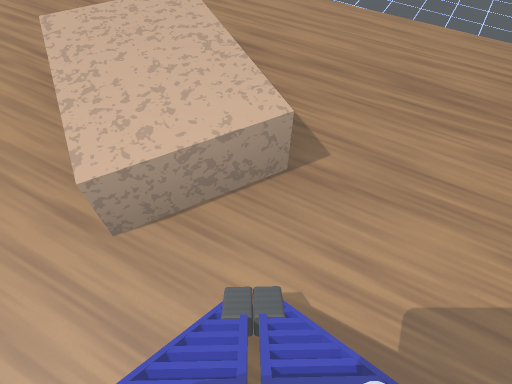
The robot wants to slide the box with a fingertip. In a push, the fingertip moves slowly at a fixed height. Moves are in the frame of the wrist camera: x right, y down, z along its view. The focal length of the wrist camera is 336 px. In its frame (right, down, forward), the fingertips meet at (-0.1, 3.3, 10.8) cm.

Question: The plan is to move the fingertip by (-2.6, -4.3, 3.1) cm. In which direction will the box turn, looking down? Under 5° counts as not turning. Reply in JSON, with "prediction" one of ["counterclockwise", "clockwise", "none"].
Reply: {"prediction": "none"}
